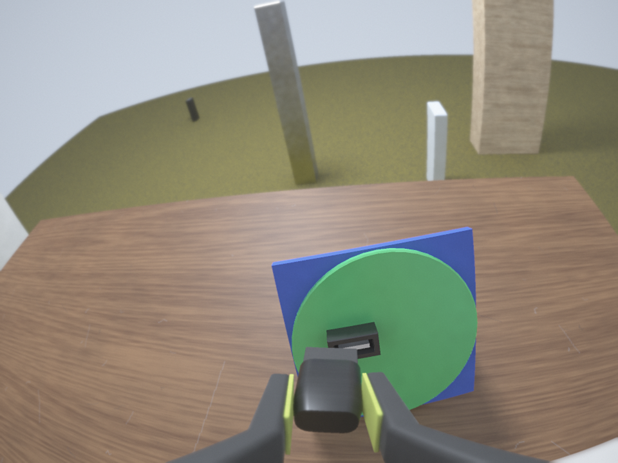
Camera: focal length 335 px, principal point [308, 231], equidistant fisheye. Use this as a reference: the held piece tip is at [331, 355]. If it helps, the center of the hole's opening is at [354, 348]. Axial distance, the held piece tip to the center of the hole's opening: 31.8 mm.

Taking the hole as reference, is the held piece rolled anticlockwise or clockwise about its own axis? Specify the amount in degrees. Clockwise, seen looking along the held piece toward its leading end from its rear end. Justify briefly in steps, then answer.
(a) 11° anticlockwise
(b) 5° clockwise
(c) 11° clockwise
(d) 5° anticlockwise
Across its leading end, its midline runs from [305, 354] to [356, 356]
Matched to the hole, that would run from [306, 358] to [356, 352]
So it's rolled about 11° clockwise
Answer: c
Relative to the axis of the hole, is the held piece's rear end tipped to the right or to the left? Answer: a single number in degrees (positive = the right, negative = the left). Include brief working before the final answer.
Leading end at [331, 355]
30 mm back along its center line: [327, 415]
If it were straight, that would be at [334, 410]
The difference has a component of 7.9 px to the left
At about 3.7 px/mm, that's 7.9 / 3.7 = 2.1 mm
Its rear end leans asin(2.1 / 30) = 4° that way, so its leading end points to the right
Answer: -4
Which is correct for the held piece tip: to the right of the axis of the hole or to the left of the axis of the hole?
Left
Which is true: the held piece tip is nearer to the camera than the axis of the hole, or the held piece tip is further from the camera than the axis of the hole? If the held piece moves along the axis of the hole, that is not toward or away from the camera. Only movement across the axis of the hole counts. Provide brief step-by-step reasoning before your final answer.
Leading end at [331, 355], hole at [354, 348]
Gap along the axis ≈ 31.8 mm
Pushed straight in, it lands at [328, 317]
Its miss has a component of 34.5 px nearer to the camera
Scale that way ≈ 1.96 px/mm
Offset = 34.5 / 1.96 = 17.6 mm
Answer: Nearer
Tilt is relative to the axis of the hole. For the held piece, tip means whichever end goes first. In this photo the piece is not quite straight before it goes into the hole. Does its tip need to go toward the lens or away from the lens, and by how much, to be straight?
Away from the lens, 3°
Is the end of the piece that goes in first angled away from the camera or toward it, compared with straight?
toward
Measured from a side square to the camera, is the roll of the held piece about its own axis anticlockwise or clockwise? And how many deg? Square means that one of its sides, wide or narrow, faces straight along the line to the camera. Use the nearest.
1° anticlockwise
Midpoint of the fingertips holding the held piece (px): [327, 391]
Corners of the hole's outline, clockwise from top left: [333, 345], [373, 338], [375, 351], [335, 358]
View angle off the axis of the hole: 31°
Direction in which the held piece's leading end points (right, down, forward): [0.09, -0.23, 0.97]
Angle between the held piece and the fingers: 14°
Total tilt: 5°
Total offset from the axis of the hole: 20.0 mm
